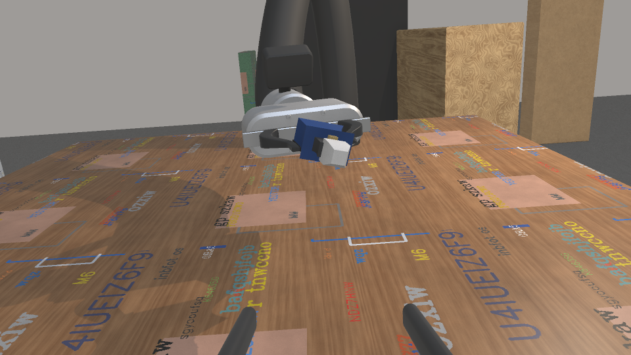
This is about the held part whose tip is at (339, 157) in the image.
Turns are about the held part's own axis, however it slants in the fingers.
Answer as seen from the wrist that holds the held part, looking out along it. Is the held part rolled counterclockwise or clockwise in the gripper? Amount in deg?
16.9 degrees counterclockwise
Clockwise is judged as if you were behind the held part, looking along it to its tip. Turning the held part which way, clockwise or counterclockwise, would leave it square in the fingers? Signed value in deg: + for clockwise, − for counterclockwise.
16.9
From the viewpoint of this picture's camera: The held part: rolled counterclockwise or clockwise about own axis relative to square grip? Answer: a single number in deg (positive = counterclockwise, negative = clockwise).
-16.9
